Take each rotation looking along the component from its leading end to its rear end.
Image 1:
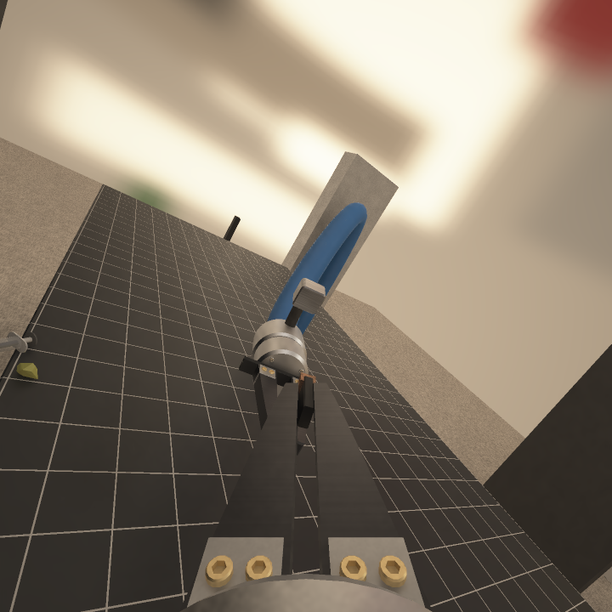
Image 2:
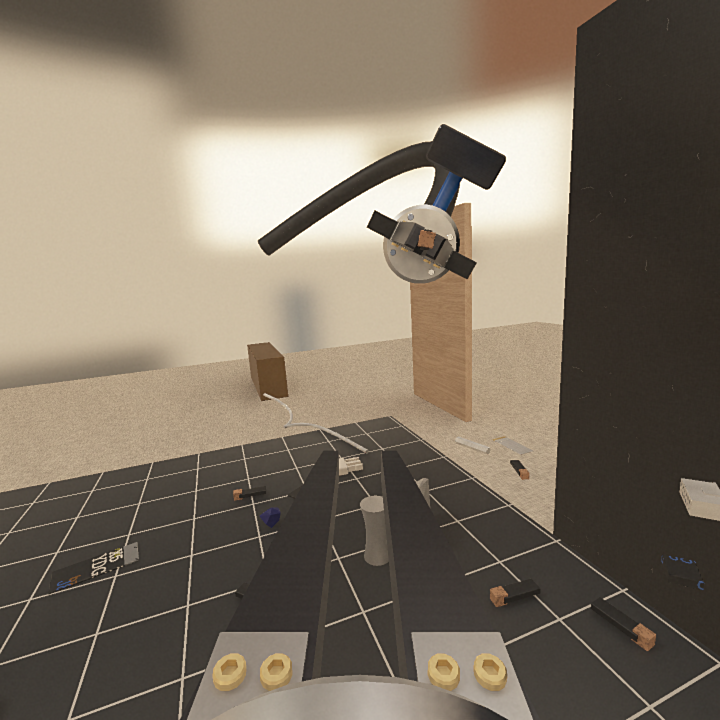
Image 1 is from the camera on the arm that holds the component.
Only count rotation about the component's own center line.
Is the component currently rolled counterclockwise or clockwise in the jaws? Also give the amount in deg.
Counterclockwise, 17°
